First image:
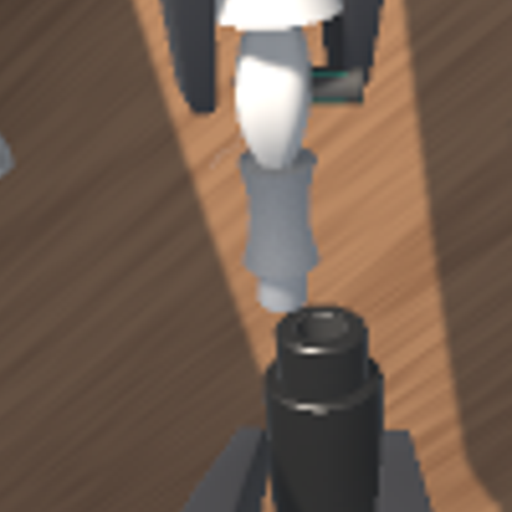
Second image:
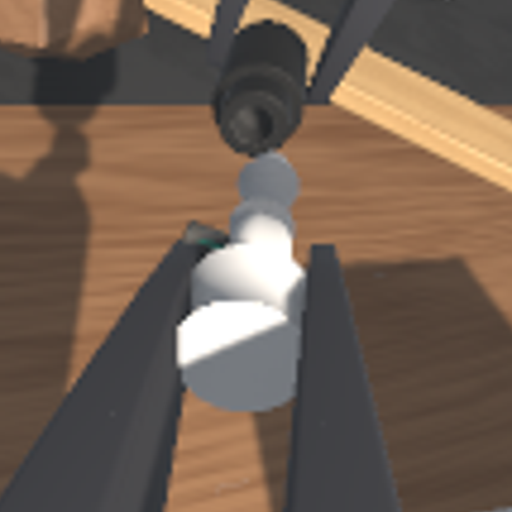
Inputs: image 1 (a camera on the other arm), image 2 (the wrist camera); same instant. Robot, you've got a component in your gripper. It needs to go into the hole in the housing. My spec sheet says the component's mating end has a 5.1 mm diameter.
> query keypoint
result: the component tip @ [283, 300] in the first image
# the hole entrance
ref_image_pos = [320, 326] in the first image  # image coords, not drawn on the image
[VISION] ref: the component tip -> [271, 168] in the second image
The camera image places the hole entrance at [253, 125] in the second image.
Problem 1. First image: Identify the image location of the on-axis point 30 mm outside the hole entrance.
[312, 46]

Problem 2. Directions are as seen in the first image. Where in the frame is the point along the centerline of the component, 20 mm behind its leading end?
[275, 124]

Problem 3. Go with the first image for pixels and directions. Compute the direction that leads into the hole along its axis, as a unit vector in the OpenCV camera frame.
[-0.02, 0.89, 0.45]

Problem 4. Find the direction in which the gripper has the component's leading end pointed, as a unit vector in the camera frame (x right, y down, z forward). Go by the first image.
[-0.02, 0.89, 0.45]

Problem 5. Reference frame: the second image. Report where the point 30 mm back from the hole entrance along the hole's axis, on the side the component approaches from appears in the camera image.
[230, 239]

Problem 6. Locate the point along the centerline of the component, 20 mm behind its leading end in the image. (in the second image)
[259, 243]

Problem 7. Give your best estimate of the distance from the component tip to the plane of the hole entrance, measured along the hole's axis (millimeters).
0

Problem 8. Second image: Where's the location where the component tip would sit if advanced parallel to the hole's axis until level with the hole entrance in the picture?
[271, 167]

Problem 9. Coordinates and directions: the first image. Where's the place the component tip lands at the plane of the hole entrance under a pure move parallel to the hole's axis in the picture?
[283, 302]

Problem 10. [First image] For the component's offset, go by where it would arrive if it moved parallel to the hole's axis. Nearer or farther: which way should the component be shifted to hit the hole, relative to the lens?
Nearer

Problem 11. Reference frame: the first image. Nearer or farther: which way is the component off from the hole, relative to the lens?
Farther

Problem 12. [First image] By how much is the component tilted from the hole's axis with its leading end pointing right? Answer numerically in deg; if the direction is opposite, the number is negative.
0
